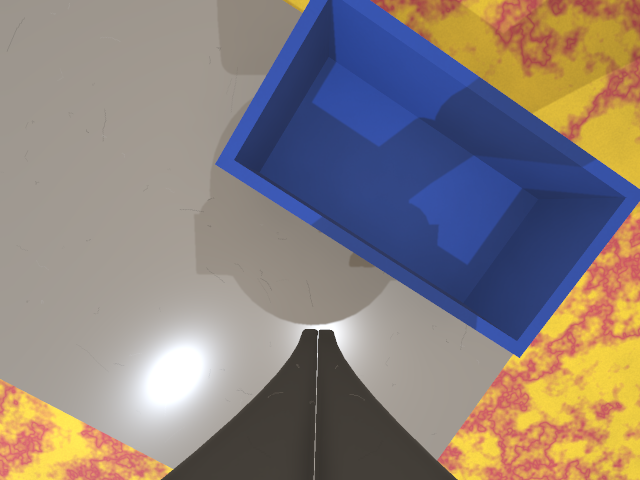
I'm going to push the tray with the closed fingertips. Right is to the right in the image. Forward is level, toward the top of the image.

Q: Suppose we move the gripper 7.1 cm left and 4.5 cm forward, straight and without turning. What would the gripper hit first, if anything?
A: Nothing
